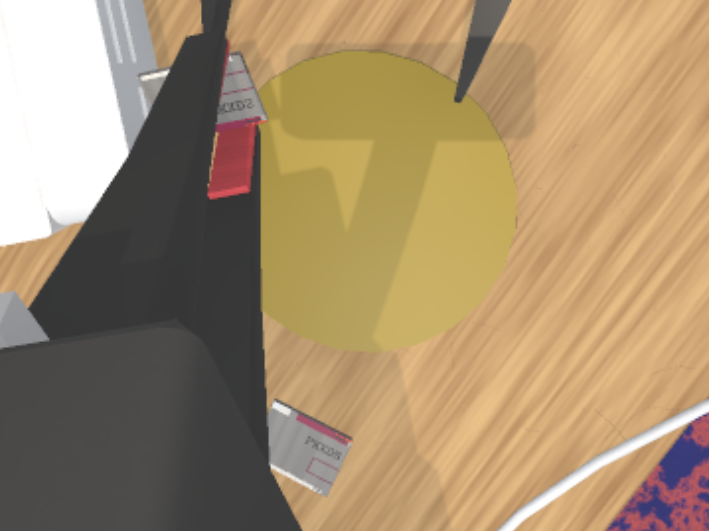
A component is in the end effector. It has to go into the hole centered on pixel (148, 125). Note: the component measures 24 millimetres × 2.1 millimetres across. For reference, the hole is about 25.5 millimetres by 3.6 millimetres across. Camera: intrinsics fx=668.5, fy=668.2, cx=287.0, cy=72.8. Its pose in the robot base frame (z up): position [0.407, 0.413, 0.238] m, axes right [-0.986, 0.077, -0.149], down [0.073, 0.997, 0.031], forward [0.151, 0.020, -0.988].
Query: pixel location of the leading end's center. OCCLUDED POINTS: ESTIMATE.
(153, 108)
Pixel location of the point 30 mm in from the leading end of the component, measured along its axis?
(247, 88)
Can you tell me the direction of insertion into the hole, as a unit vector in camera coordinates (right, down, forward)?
[-0.97, 0.21, 0.15]
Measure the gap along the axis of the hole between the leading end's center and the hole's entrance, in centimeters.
0.77 cm
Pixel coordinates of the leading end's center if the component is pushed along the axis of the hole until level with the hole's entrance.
(129, 113)
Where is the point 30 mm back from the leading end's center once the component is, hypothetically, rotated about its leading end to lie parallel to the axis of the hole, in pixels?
(250, 87)
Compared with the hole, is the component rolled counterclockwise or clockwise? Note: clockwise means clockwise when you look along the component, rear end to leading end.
counterclockwise
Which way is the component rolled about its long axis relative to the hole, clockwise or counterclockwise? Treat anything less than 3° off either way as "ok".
counterclockwise
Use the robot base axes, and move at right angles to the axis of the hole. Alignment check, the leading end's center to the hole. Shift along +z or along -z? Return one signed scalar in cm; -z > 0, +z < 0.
1.24
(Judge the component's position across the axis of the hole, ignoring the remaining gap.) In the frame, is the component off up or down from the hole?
up
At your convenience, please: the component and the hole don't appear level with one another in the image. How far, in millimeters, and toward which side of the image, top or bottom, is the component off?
Toward the top, 4.8 mm
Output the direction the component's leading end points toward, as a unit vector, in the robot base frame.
[0.99, 0.13, -0.10]
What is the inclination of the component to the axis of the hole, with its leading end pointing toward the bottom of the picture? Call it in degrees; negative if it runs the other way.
0
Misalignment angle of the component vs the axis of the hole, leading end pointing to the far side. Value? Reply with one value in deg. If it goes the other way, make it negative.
6
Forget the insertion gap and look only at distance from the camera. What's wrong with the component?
Too close to the camera.
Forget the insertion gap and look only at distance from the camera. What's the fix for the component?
Move it away from the camera.
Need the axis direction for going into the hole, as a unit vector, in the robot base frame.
[0.99, 0.14, 0.00]
